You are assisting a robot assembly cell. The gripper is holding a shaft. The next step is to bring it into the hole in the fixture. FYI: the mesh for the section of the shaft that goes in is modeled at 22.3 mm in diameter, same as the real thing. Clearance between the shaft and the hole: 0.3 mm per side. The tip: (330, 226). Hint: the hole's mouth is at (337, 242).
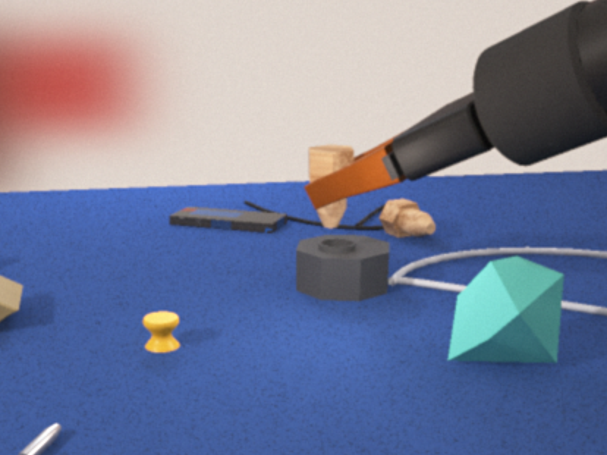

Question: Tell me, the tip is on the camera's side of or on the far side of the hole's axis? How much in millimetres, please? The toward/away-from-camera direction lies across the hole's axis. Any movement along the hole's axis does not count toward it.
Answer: Unclear from this view: somewhere between 8.0 mm to the camera's side and 9.0 mm to the far side. A closer look or another angle would help.

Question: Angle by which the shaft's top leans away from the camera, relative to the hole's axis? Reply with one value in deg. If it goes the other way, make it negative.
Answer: -2

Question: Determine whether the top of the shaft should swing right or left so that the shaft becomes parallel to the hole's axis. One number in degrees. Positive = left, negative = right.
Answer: -1

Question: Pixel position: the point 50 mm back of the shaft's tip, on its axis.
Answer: (331, 154)

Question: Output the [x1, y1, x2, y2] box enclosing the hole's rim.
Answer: [321, 238, 353, 247]

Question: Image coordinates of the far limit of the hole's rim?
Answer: (337, 238)

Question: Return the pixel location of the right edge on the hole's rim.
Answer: (353, 243)

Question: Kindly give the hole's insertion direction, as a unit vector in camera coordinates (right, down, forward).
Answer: [0.01, 0.93, 0.37]

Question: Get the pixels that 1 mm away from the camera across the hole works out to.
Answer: 0.4

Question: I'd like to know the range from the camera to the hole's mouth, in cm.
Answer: 59.8 cm

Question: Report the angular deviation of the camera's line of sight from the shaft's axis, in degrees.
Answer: 75°

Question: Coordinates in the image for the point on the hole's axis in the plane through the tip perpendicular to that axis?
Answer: (337, 224)

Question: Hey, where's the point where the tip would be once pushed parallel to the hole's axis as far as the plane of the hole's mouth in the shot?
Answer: (330, 244)
